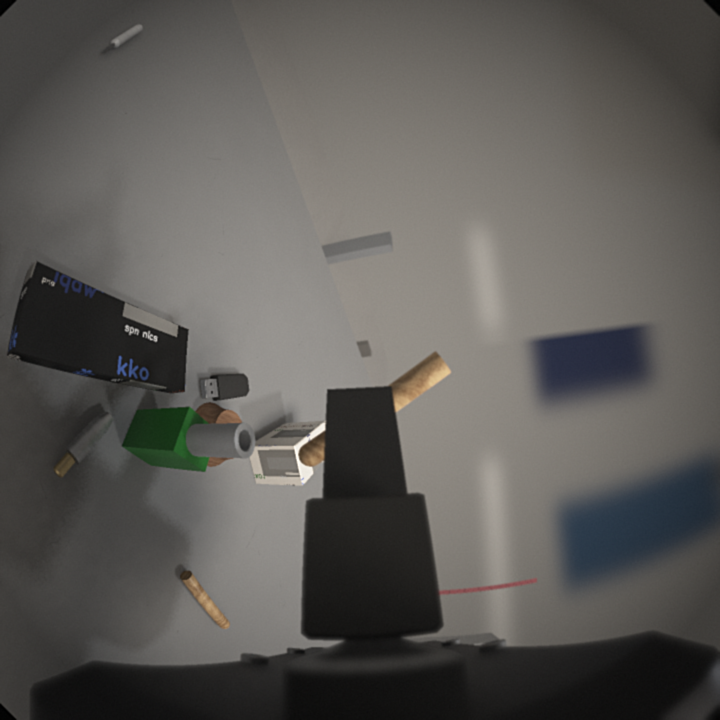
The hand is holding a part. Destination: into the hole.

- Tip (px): (301, 460)
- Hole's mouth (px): (245, 440)
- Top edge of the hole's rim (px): (245, 429)
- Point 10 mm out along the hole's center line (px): (266, 440)
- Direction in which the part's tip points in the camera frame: [-0.80, 0.59, 0.12]
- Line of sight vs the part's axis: 64°
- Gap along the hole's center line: 27 mm
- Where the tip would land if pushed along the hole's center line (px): (237, 459)

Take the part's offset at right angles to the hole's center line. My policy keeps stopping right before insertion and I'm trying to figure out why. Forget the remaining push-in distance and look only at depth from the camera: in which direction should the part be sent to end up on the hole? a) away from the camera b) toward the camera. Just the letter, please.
a

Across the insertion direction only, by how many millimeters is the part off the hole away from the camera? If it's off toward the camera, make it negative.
-6 mm

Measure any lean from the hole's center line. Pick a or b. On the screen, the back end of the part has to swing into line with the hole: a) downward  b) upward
a

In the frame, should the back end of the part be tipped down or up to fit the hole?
down
